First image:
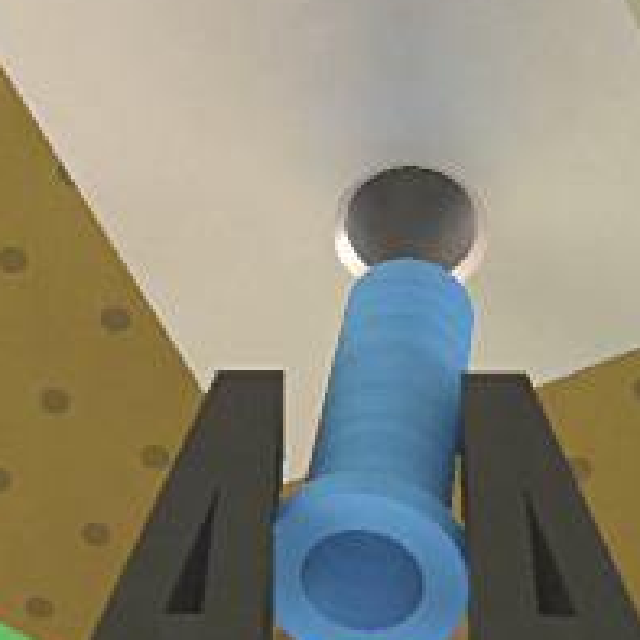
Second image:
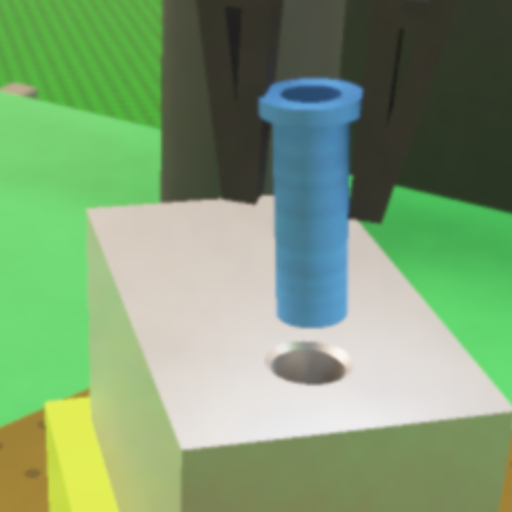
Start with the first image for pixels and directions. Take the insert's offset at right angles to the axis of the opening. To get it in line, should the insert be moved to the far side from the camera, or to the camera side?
To the camera side, 2 mm.
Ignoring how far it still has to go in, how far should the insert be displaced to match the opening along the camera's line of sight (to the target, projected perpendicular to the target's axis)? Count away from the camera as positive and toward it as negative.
-2 mm
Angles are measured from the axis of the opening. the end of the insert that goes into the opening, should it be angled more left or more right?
left
